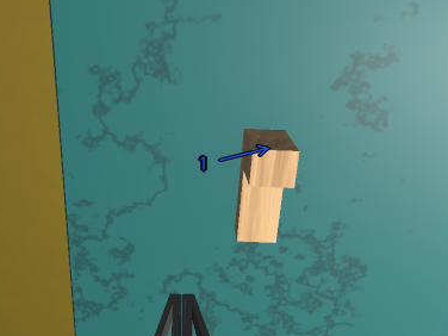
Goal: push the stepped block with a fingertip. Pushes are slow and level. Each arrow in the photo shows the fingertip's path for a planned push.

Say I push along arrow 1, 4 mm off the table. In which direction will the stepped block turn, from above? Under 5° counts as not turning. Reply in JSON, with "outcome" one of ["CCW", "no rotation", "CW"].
{"outcome": "CW"}
